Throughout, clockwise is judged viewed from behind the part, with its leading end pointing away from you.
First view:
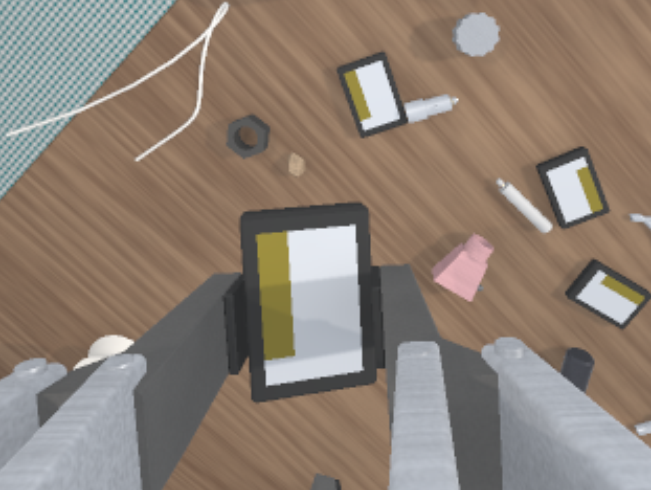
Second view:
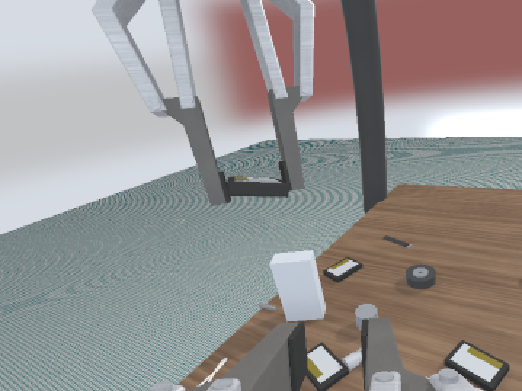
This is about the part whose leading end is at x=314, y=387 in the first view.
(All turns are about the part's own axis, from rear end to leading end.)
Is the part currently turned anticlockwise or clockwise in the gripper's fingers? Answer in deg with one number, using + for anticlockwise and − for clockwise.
12.9
